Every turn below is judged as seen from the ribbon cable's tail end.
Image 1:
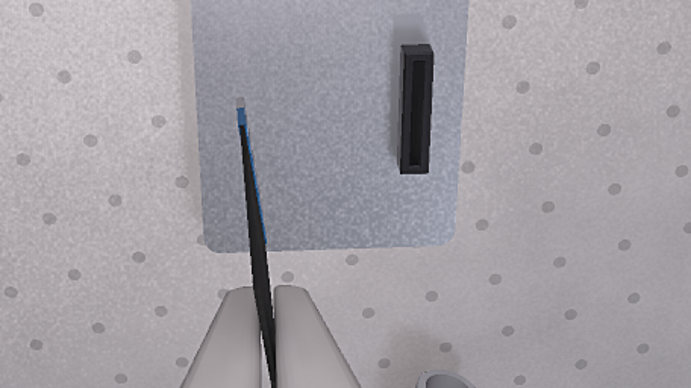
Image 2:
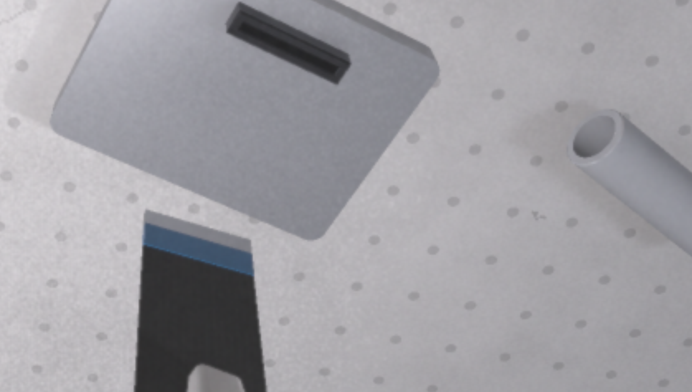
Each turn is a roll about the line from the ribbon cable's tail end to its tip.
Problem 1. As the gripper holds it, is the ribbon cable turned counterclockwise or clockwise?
counterclockwise
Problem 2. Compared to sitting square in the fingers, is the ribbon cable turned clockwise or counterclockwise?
counterclockwise
